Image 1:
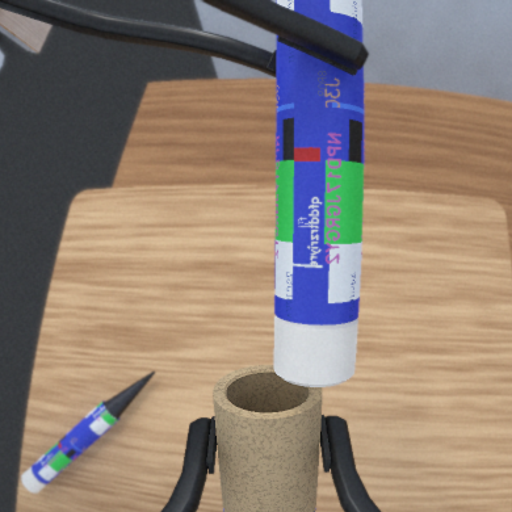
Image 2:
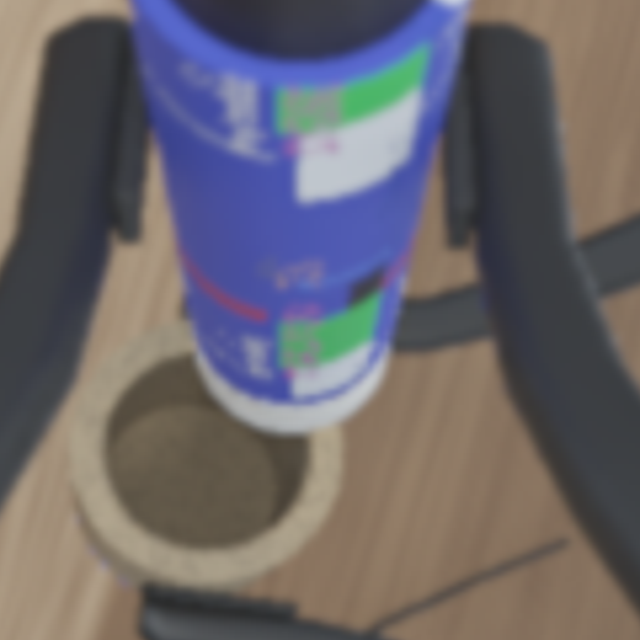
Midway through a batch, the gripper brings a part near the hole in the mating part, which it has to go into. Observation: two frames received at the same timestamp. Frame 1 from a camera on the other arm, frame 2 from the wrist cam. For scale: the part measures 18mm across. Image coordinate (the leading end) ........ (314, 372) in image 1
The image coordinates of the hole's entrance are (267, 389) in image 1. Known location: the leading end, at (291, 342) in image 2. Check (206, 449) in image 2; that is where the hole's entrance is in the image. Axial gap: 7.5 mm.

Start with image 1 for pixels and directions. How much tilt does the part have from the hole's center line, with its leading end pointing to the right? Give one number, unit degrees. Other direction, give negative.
-1

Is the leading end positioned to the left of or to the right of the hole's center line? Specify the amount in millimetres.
11 mm right

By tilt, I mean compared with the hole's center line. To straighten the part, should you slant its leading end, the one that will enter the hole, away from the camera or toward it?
away

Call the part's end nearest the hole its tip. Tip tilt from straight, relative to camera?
6° toward the camera.

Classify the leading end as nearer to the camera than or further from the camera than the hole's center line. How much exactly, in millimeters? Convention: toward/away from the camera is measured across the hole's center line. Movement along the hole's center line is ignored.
6 mm nearer

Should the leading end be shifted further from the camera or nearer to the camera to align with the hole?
Further
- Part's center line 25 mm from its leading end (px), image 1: (318, 260)
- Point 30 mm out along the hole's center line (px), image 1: (265, 267)
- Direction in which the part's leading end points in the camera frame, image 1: [-0.01, 0.97, 0.25]
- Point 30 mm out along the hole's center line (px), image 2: (227, 402)
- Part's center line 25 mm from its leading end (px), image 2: (293, 275)
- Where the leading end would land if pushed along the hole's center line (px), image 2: (284, 356)
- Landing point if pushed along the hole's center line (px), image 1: (313, 401)

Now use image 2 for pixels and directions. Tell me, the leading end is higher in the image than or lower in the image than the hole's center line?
Higher

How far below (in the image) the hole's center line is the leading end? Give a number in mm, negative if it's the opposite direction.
-10
